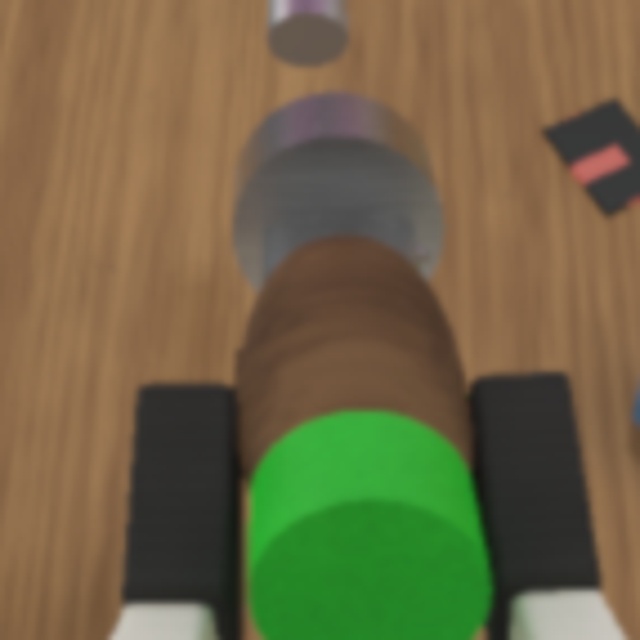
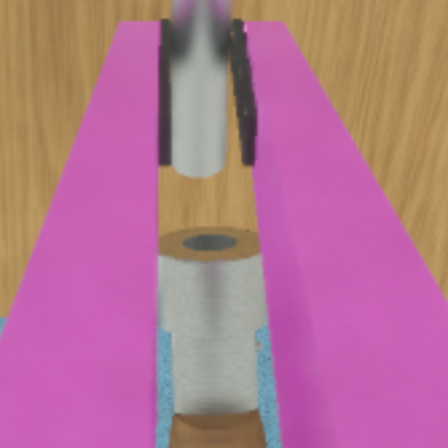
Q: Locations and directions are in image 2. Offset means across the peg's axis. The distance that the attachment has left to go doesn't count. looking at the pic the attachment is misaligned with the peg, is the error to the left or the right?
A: to the right

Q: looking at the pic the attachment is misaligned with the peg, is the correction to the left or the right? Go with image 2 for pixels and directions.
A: to the left

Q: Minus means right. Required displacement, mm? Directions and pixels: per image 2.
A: 2.3 mm

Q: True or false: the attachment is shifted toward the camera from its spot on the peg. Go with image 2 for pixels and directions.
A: False

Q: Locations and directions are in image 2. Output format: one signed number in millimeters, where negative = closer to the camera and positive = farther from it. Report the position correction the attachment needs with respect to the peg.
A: -1.2

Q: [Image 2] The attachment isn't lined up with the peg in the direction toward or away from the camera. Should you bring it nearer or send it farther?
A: Nearer

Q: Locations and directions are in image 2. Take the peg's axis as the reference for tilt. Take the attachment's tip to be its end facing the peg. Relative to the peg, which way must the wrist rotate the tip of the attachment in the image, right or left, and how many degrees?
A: Right, 4 degrees

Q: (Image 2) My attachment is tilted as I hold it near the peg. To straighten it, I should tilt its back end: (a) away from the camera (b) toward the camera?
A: a
